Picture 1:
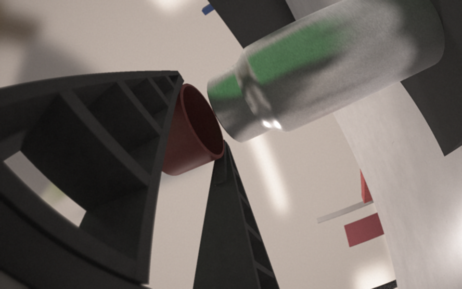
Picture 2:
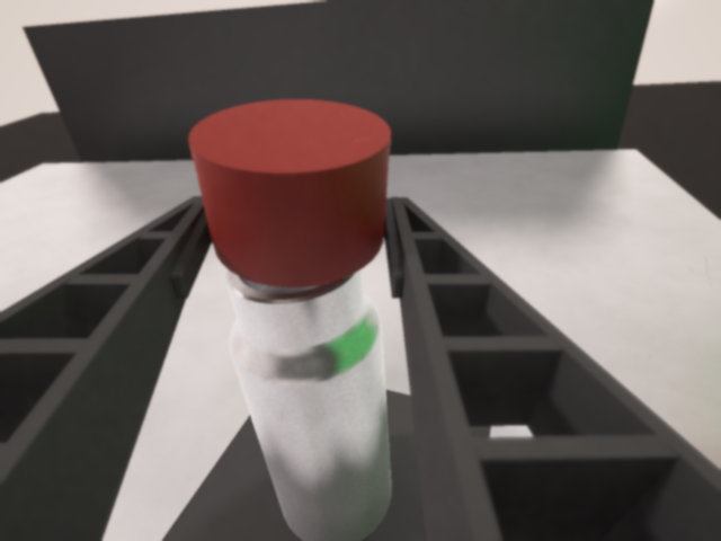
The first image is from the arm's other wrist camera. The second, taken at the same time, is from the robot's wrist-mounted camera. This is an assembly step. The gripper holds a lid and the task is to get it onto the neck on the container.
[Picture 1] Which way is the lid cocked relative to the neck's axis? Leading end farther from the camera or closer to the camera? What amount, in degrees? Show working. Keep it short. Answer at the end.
Leading end at [205, 119]
20 mm back along its center line: [170, 136]
If it were straight, that would be at [173, 137]
The difference has a component of 2.9 px closer to the camera
At about 1.17 px/mm, that's 2.9 / 1.17 = 2.5 mm
Its rear end leans asin(2.5 / 20) = 7° that way, so its leading end points farther from the camera
=> Farther, 7 deg

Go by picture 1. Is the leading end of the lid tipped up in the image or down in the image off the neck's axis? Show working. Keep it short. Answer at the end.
Leading end at [205, 119]
20 mm back along its center line: [170, 136]
If it were straight, that would be at [173, 137]
The difference has a component of 1.8 px up in the image
At about 2.01 px/mm, that's 1.8 / 2.01 = 0.9 mm
Its rear end leans asin(0.9 / 20) = 3° that way, so its leading end points down in the image
=> Down

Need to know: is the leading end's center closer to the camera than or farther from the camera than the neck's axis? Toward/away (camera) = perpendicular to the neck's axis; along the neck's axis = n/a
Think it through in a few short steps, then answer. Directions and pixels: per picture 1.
Picture 1: leading end at [205, 119], neck at [227, 110]
Picture 2: leading end at [300, 234], neck at [293, 260]
Let g be the gap along the axis, d the offset away from picture 1's camera, and s the offset downward in picture 1
s ≈ -1.2 mm
In picture 1 it looks 11.1 mm out along the axis: 0.94 g - 0.33 d = 11.1
In picture 2 it looks 5.5 mm out along the axis: 0.86 g + 0.49 d - 0.12 s = 5.5
Solving: g = 9.7 mm, d = -6.1 mm
=> Closer
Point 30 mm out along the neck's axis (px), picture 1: [180, 136]
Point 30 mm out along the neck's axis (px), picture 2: [270, 139]
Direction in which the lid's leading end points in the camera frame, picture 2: [-0.02, 0.79, 0.62]
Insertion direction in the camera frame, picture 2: [0.07, 0.83, 0.55]
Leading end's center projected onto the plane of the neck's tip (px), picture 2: [306, 270]
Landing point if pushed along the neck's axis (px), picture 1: [222, 109]

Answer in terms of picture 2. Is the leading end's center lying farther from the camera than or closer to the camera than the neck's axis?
Closer

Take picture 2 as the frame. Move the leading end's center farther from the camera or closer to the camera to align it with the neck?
Farther
